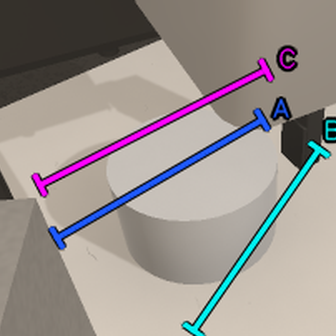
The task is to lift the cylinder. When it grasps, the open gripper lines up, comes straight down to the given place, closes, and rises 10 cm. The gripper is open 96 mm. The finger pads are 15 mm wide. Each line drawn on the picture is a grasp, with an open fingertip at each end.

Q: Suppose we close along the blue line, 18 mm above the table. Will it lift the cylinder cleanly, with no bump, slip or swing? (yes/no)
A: yes
